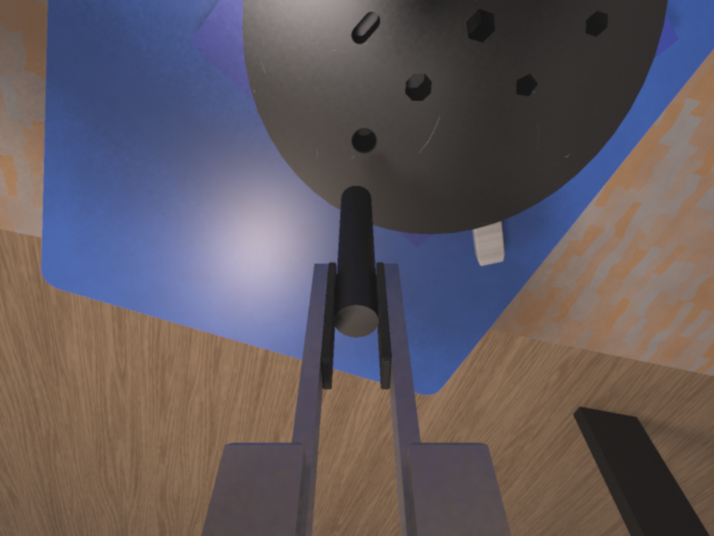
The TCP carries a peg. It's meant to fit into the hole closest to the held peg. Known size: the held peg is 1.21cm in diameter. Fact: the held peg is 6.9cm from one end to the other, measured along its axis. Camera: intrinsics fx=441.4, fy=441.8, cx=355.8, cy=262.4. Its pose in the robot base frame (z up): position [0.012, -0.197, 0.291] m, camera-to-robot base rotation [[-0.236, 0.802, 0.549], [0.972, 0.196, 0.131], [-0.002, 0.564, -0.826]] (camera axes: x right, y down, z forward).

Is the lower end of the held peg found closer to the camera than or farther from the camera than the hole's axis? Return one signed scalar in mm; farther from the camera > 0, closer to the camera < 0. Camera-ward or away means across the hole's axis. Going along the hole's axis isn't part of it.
-0.3
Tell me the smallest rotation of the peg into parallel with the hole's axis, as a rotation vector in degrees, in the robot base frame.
[1, -2, 0]
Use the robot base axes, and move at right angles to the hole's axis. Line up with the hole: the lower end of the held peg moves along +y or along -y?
+y
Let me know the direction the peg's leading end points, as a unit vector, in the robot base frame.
[-0.04, -0.01, -1.00]
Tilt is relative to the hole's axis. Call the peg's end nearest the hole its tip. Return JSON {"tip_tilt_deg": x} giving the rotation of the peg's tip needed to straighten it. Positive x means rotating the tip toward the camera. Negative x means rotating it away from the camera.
{"tip_tilt_deg": -2.3}
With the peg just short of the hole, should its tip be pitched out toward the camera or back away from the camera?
Back away from the camera
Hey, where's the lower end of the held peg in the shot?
[356, 199]
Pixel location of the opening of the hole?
[364, 141]
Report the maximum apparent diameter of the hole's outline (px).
24 px
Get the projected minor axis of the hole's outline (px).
23 px
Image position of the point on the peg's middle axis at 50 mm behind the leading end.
[356, 277]
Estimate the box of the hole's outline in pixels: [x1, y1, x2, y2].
[352, 129, 375, 152]
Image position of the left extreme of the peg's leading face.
[341, 199]
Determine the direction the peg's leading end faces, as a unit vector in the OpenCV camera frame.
[0.00, -0.60, 0.80]
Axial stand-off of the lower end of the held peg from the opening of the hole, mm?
69.5 mm
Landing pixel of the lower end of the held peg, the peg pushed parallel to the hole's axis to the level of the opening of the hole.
[356, 140]
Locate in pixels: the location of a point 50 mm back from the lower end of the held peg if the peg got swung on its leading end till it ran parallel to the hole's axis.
[355, 272]
